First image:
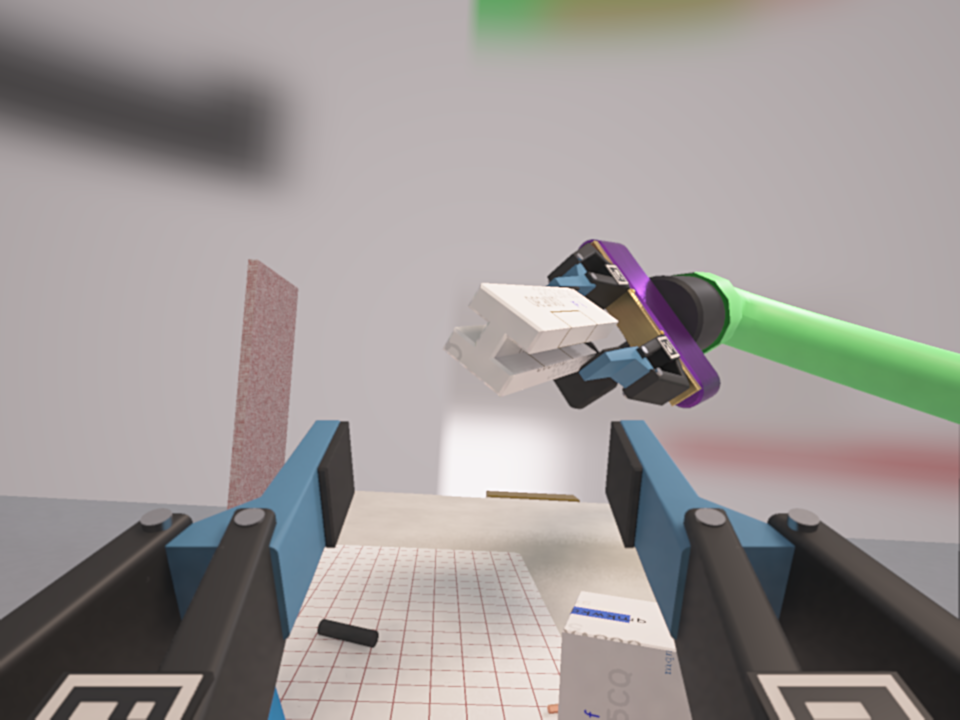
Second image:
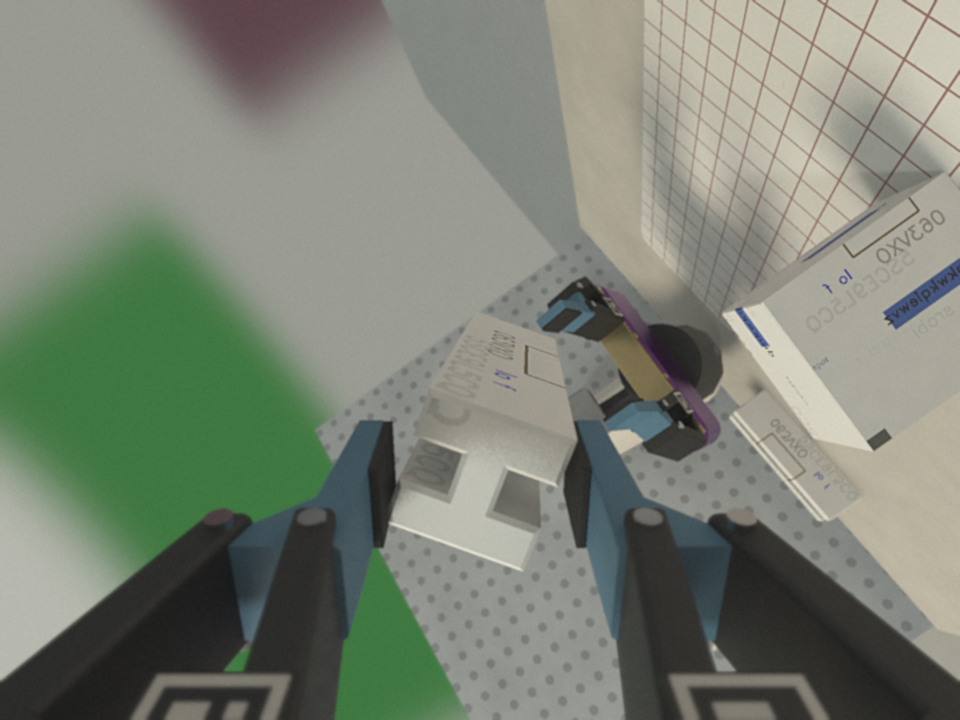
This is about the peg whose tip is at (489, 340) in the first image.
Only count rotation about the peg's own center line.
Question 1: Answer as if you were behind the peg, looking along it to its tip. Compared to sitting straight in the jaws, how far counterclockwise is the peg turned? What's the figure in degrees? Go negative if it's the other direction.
-19
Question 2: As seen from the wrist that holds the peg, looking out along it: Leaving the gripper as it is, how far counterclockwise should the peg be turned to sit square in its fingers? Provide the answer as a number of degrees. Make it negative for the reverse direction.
19
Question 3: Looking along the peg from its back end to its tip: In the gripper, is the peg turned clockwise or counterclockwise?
Clockwise
